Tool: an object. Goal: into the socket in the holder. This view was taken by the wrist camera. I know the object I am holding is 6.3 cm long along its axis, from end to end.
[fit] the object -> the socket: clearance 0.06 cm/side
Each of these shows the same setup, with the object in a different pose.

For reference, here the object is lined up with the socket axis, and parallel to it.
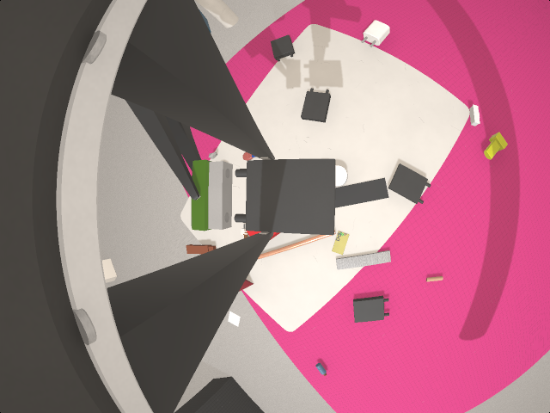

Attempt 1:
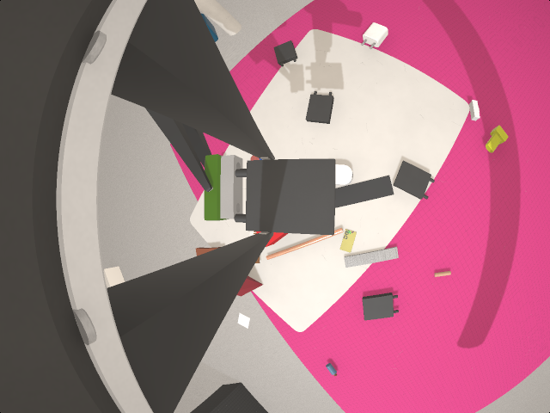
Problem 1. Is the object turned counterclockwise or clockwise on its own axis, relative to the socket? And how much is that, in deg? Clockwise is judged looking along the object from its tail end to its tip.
counterclockwise, 2°

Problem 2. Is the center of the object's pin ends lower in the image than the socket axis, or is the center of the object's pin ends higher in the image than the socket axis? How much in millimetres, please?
lower, 5.7 mm

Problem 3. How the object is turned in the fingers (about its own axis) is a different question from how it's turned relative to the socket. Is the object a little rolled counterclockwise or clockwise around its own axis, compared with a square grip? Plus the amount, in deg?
0°

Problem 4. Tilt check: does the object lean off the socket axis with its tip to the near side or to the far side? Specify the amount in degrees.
near side, 2°

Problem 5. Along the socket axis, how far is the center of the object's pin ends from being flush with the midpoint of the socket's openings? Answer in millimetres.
3.5 mm

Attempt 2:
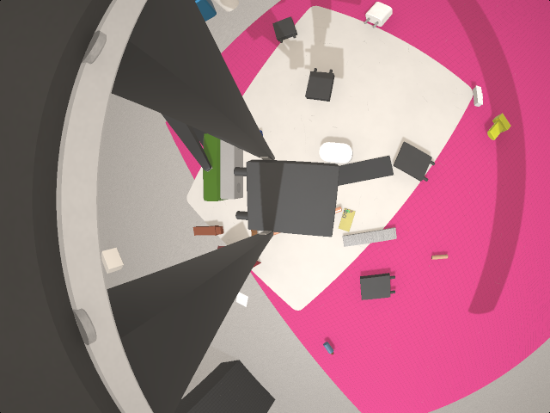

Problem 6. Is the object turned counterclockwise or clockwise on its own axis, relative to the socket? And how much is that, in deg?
counterclockwise, 13°

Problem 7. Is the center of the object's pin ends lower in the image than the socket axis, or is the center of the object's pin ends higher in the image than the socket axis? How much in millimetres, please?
lower, 18.4 mm

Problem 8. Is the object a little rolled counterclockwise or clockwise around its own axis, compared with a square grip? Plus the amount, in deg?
counterclockwise, 17°

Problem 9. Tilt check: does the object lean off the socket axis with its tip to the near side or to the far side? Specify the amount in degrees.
near side, 5°

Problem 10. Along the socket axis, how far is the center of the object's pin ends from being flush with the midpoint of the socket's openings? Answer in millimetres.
1.5 mm

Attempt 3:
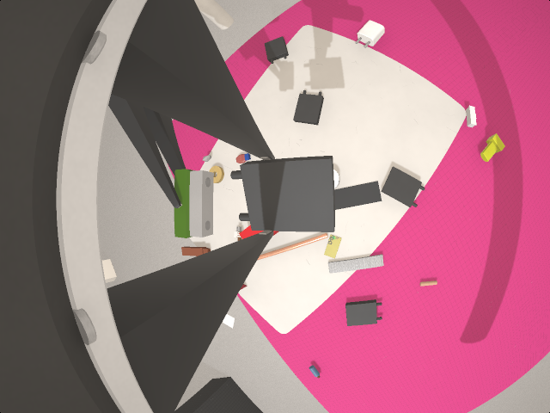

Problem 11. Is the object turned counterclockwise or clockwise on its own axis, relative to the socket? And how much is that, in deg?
counterclockwise, 21°

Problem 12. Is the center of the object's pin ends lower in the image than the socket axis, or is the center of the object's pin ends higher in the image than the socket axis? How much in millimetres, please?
higher, 5.1 mm

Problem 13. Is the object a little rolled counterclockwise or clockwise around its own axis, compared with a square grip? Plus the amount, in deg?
counterclockwise, 21°

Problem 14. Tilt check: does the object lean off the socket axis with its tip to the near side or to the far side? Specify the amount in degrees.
far side, 4°

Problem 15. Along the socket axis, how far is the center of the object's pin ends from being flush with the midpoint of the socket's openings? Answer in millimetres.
19.5 mm

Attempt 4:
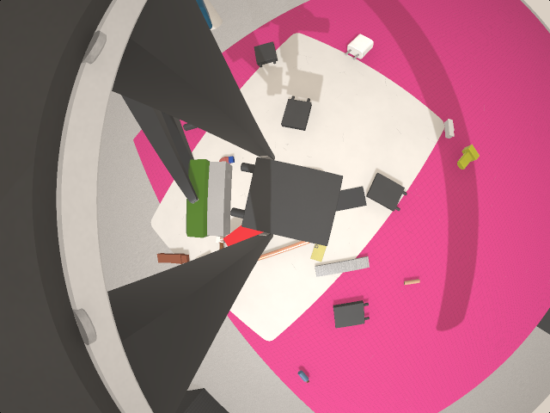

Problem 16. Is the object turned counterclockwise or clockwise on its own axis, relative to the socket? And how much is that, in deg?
counterclockwise, 2°

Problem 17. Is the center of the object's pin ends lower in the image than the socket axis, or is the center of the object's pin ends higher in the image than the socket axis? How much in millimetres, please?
higher, 6.5 mm

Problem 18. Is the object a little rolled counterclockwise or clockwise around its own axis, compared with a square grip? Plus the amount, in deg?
clockwise, 1°

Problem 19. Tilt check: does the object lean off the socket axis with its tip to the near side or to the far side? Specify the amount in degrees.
far side, 1°

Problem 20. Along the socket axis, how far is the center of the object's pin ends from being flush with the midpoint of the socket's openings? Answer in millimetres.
3.9 mm

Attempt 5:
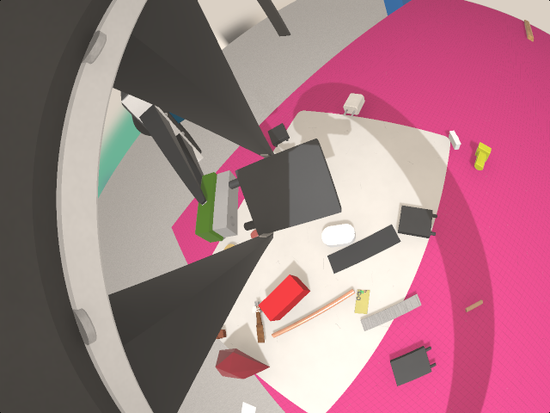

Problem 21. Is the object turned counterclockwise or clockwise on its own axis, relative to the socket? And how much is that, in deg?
counterclockwise, 37°

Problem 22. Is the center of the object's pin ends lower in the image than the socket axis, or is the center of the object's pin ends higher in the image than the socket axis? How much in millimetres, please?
lower, 3.9 mm

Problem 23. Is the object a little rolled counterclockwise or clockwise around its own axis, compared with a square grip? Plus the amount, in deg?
counterclockwise, 10°

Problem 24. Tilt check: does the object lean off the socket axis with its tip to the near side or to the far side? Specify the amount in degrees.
far side, 5°

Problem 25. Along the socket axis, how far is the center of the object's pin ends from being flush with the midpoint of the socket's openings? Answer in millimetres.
4.1 mm

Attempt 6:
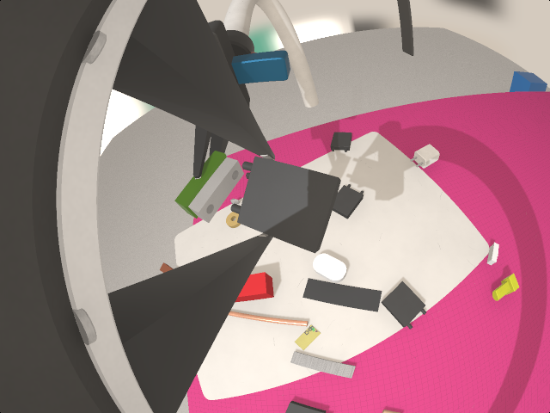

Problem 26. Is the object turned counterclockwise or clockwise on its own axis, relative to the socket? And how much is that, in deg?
counterclockwise, 32°

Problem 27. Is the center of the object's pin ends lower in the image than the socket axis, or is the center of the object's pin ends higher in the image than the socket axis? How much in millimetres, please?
higher, 7.1 mm

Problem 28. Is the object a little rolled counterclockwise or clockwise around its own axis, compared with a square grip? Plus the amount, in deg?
clockwise, 1°

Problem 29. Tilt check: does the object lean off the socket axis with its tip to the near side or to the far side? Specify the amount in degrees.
near side, 1°

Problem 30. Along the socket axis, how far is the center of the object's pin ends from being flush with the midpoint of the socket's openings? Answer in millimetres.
6.3 mm

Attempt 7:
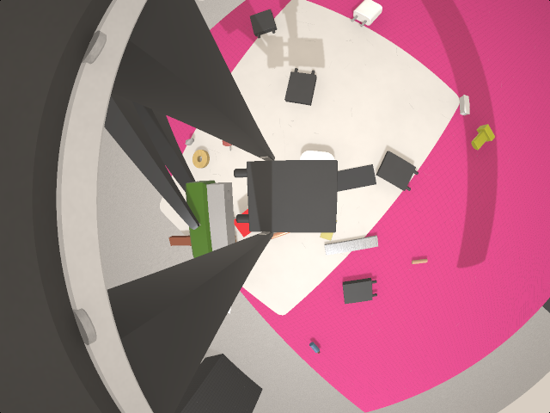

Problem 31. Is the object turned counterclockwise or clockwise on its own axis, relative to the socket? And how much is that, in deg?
0°

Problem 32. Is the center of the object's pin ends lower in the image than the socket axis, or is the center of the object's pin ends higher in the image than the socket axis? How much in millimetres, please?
higher, 14.9 mm

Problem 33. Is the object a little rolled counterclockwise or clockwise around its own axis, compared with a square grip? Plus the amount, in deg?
counterclockwise, 9°

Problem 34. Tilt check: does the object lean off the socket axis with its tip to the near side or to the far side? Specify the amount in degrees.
0°

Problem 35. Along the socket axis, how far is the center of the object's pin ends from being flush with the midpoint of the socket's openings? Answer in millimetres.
0.1 mm
